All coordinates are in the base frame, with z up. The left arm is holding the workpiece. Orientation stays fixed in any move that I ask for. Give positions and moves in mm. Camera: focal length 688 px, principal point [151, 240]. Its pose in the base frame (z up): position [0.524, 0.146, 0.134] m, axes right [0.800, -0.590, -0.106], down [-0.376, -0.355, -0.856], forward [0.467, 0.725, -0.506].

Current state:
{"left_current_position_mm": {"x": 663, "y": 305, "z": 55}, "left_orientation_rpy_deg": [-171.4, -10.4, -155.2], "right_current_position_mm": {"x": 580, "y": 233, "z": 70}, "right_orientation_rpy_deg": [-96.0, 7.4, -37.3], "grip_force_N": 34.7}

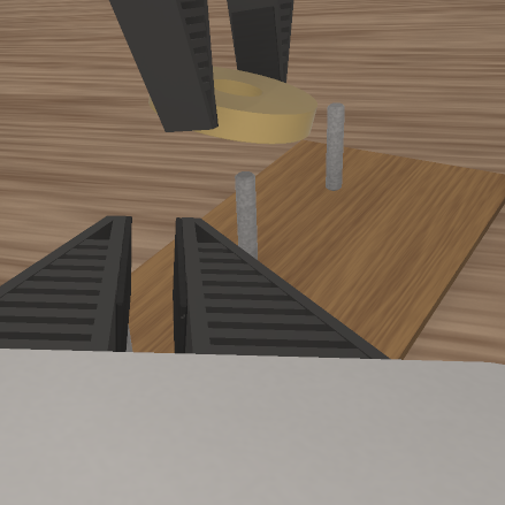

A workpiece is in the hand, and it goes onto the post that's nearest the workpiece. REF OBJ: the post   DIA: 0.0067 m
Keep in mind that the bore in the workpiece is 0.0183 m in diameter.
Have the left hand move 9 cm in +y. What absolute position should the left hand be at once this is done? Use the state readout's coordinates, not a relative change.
{"x": 663, "y": 395, "z": 55}

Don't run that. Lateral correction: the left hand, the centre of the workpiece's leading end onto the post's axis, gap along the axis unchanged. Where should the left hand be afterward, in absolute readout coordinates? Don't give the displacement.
{"x": 666, "y": 301, "z": 55}
